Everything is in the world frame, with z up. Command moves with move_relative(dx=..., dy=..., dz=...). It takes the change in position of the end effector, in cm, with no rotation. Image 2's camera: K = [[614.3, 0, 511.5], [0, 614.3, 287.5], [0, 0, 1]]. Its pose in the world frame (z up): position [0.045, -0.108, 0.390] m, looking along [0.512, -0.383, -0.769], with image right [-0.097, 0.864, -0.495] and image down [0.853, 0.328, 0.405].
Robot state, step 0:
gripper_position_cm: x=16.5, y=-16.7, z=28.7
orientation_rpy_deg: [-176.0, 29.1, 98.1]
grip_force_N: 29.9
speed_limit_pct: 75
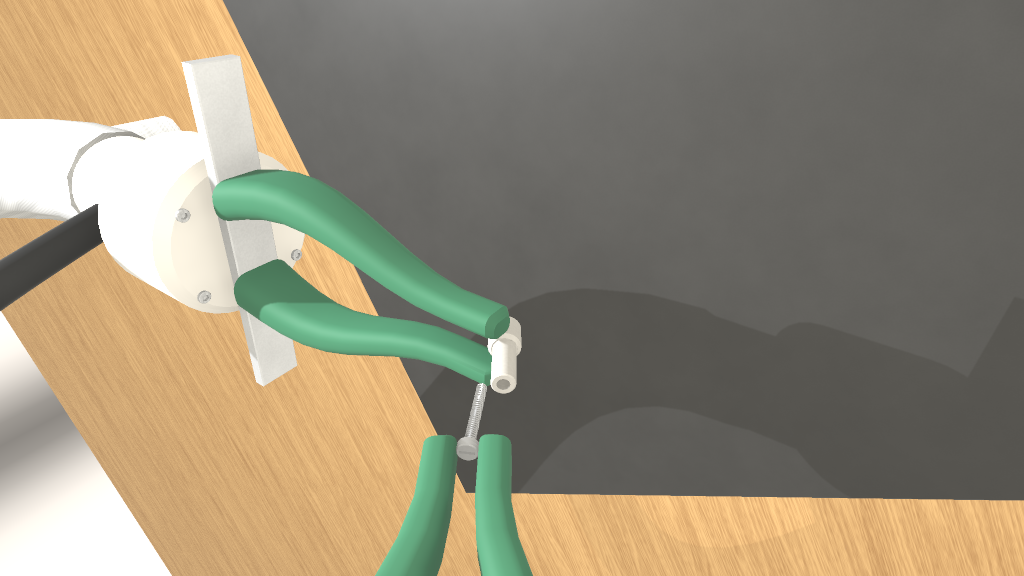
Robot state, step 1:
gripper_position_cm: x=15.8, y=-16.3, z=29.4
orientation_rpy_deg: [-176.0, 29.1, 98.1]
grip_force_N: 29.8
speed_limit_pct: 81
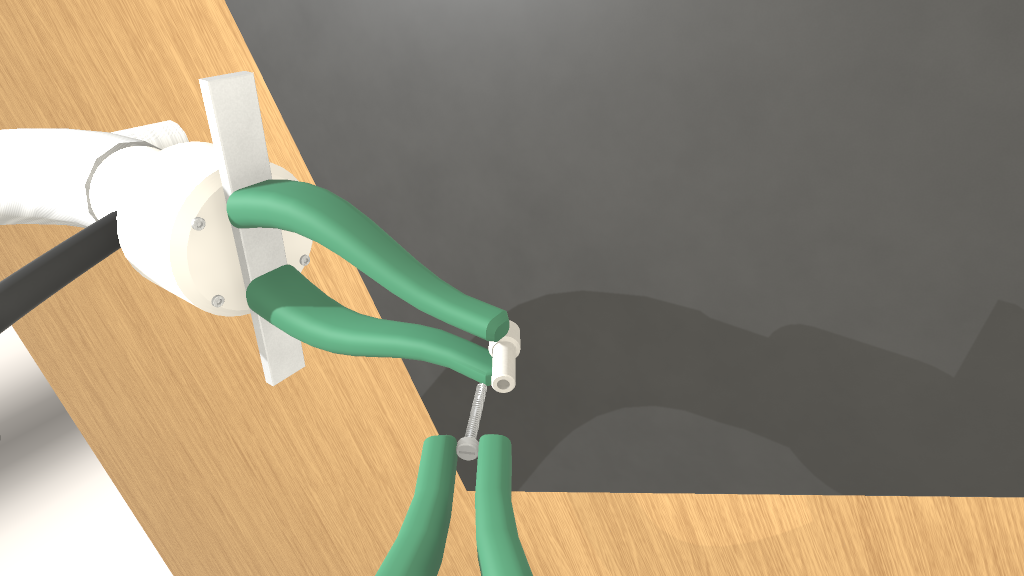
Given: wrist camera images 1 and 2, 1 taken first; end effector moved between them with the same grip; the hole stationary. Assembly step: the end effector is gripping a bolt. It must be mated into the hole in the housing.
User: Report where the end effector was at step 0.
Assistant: x=16.5, y=-16.7, z=28.7

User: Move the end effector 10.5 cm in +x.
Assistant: move_relative(dx=10.5, dy=0.0, dz=0.0)
